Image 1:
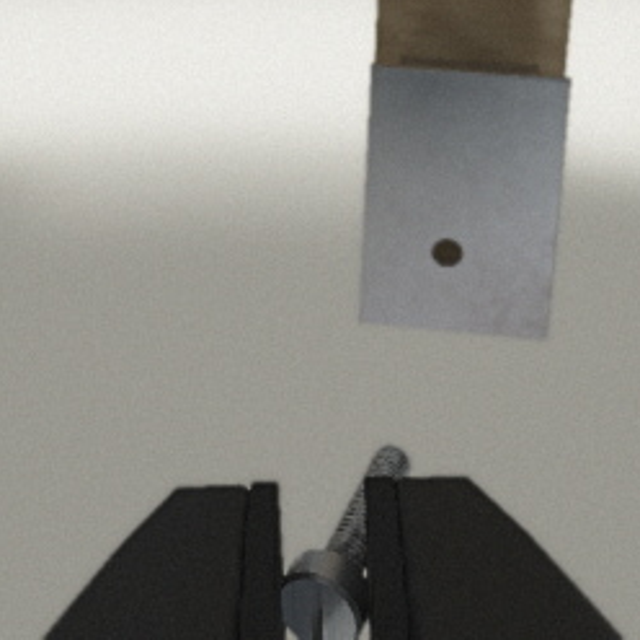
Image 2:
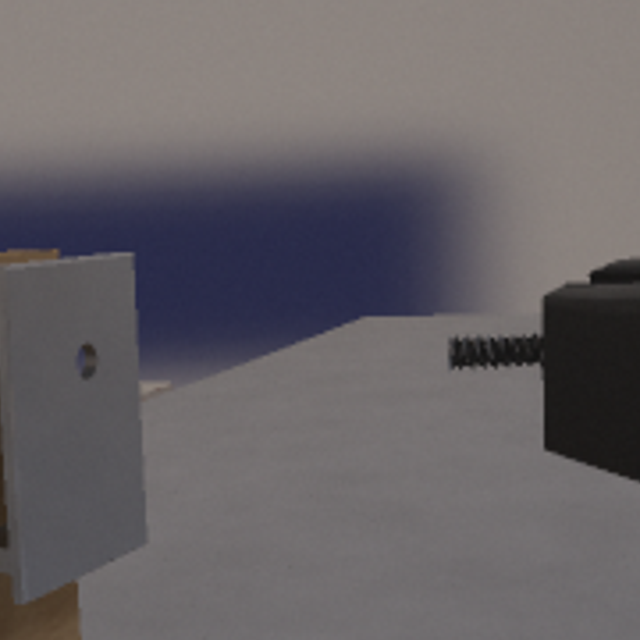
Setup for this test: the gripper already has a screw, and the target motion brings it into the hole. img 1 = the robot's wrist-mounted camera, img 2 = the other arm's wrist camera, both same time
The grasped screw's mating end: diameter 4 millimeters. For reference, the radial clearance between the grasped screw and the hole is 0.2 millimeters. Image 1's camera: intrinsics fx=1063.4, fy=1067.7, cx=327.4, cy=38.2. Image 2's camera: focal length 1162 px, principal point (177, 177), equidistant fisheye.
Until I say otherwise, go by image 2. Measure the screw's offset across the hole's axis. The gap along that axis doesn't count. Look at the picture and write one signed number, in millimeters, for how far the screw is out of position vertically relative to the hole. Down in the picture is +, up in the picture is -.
-2 mm

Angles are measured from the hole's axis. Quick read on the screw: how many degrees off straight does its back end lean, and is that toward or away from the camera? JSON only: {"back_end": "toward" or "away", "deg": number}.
{"back_end": "away", "deg": 14}

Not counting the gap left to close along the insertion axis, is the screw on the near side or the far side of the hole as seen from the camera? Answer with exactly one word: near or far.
far
